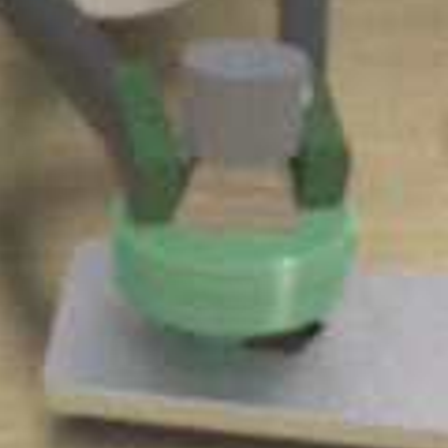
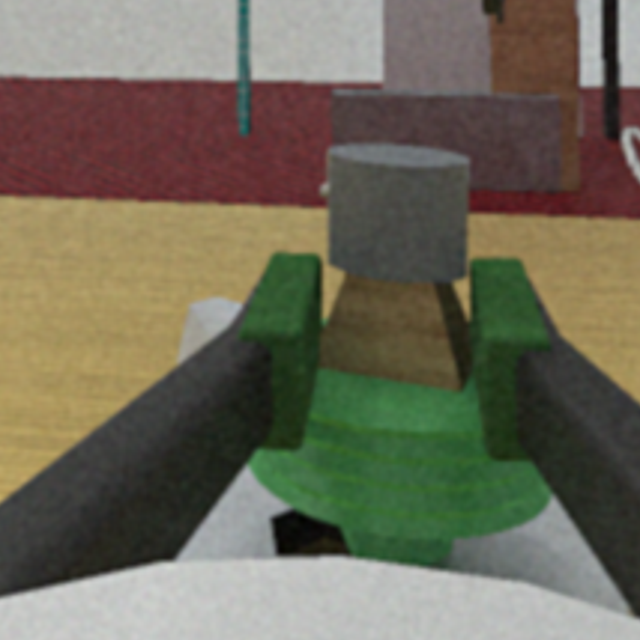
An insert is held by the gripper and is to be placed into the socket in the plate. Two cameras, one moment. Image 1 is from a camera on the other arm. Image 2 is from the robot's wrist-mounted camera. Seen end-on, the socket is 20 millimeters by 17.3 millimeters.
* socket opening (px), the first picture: (272, 321)
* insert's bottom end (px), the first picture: (225, 318)
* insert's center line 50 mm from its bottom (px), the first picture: (242, 95)
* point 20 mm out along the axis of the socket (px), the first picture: (283, 240)
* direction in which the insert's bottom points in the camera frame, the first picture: [0.02, 0.68, 0.73]
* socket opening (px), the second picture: (333, 532)
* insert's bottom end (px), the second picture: (395, 541)
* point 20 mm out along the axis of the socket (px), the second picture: (332, 398)
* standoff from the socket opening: 0 mm
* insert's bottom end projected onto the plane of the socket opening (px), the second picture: (395, 543)
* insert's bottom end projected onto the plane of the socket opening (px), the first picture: (225, 319)
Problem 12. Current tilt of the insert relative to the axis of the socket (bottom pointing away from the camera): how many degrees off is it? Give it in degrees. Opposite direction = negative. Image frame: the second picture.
0
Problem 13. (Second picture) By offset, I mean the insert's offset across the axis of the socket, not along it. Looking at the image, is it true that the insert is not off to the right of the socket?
No
